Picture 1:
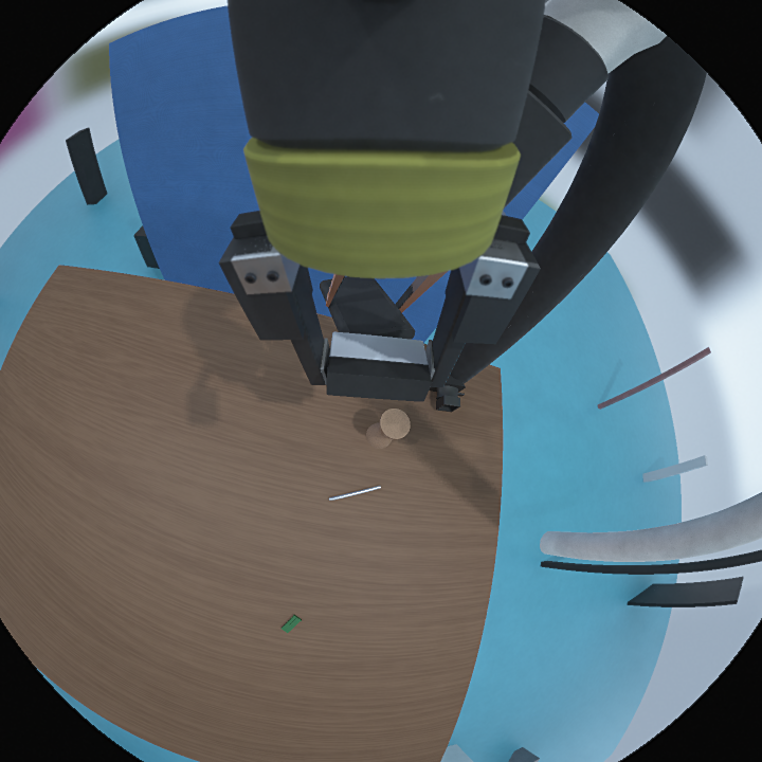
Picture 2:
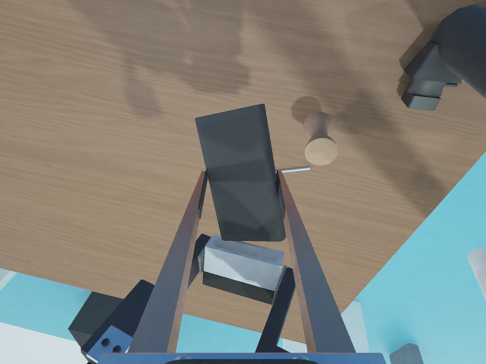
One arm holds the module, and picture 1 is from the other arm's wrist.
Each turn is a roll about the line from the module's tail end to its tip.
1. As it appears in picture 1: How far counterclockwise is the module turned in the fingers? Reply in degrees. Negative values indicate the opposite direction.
23
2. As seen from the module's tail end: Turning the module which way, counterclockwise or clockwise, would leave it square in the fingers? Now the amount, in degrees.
Counterclockwise, 23°
